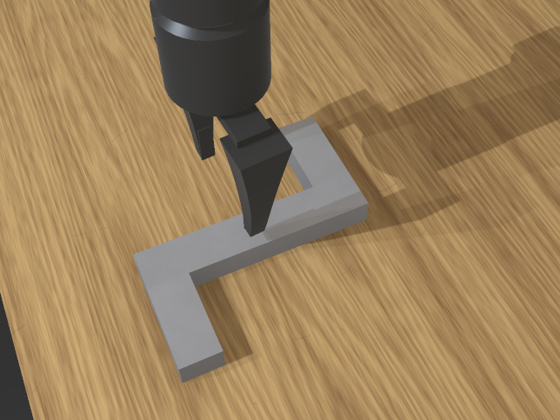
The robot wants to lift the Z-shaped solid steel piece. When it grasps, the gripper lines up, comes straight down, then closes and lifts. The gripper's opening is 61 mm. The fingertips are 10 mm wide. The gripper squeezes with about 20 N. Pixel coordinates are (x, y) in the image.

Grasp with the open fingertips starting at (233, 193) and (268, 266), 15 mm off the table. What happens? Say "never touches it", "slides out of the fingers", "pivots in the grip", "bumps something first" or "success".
success
